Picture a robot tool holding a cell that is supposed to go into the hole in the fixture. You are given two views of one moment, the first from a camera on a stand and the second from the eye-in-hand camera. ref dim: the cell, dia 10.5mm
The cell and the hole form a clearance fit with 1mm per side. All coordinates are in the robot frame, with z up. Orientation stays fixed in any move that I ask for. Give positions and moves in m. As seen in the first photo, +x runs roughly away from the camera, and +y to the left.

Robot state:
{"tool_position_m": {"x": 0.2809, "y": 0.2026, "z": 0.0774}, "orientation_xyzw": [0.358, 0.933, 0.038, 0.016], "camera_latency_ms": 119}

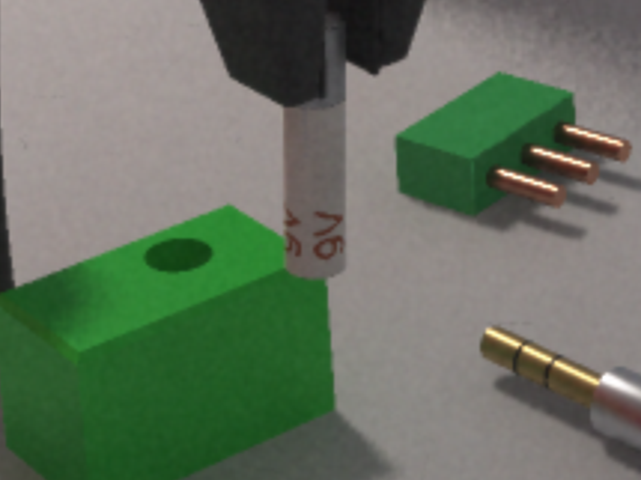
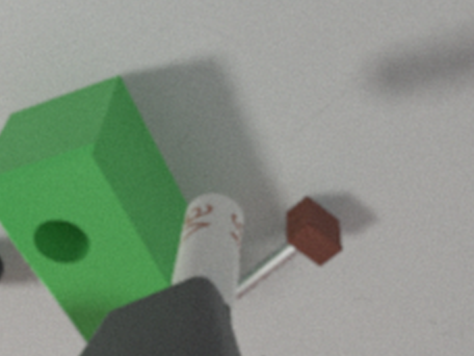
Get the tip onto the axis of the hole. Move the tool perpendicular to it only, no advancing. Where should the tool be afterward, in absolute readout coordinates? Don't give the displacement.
{"x": 0.3064, "y": 0.2308, "z": 0.0774}
